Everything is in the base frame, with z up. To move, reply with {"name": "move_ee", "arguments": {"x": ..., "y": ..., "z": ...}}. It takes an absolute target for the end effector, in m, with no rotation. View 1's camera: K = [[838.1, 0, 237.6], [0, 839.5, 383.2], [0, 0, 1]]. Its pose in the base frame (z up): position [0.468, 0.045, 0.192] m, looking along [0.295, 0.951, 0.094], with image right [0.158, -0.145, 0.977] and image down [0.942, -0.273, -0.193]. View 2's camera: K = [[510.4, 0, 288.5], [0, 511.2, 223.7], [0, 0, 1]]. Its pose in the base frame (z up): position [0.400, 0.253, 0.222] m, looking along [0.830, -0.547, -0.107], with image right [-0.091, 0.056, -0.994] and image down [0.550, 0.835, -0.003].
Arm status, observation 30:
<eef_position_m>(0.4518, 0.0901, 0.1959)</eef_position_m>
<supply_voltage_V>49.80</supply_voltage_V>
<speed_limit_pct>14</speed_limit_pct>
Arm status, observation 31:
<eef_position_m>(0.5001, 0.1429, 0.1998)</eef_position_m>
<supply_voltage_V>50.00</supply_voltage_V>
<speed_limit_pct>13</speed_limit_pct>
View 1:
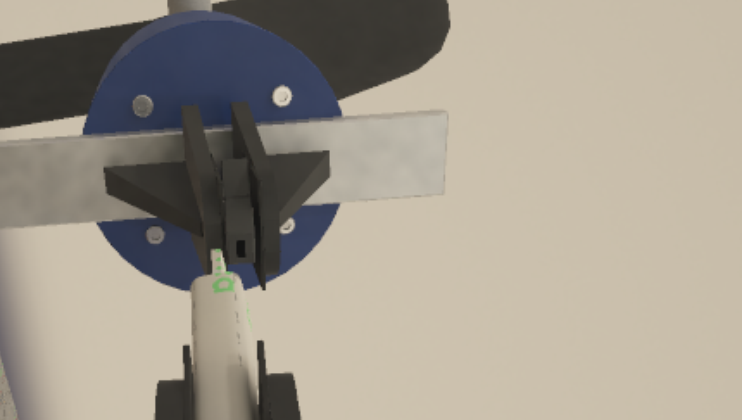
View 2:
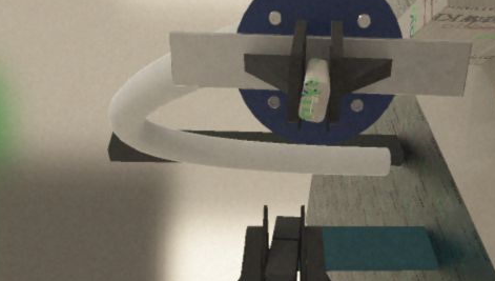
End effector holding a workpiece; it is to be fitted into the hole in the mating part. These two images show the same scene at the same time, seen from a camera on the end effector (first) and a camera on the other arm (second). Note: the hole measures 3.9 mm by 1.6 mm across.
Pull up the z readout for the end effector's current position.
0.1998 m
